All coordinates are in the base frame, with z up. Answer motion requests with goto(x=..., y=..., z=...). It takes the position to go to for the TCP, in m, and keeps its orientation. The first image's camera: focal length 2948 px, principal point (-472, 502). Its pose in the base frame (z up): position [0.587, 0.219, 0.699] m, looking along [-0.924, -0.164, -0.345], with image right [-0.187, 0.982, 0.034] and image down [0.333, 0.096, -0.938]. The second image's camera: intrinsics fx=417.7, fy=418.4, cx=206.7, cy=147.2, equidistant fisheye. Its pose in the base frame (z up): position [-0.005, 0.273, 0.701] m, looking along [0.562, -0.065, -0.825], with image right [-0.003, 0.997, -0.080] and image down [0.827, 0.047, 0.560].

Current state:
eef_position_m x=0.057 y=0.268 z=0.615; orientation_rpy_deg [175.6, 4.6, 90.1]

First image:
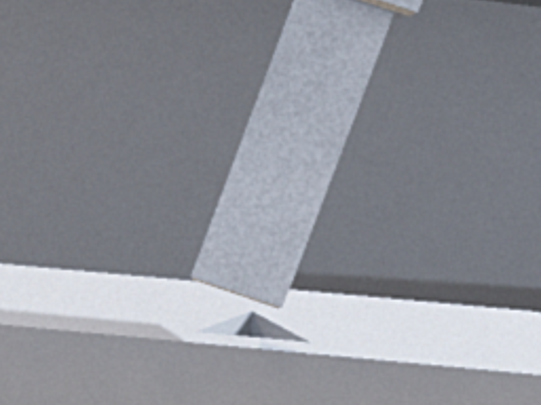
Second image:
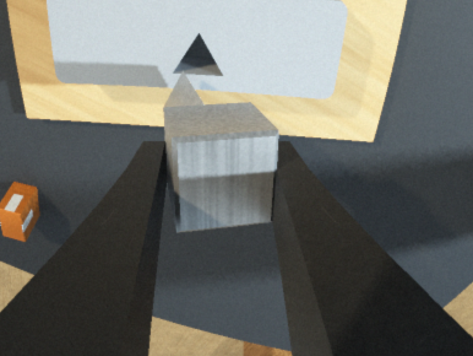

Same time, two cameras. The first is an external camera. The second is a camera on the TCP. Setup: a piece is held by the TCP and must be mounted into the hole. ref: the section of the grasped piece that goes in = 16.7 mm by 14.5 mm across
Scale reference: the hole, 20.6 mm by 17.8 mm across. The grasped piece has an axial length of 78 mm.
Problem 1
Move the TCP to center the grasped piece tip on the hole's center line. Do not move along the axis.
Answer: goto(x=0.046, y=0.273, z=0.615)
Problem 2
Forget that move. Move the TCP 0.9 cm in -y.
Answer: goto(x=0.057, y=0.259, z=0.615)
